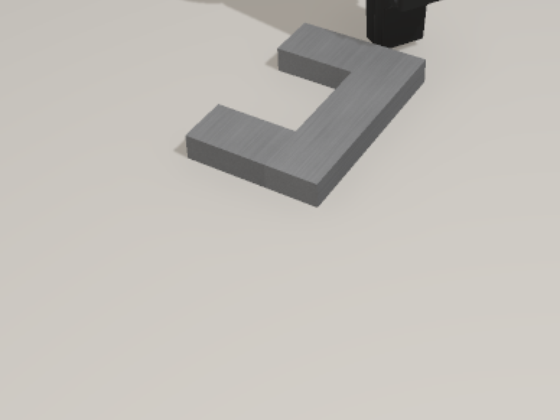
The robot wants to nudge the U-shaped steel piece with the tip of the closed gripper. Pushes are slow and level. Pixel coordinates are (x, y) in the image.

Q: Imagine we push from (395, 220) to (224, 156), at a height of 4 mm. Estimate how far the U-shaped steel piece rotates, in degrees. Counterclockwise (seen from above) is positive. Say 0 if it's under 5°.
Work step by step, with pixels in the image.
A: In the image, it goes mostly left.
The center of mass is at (321, 110).
The push's line passes below the center of mass.
Pushing left, below the center of mass, turns it clockwise.
Answer: -42
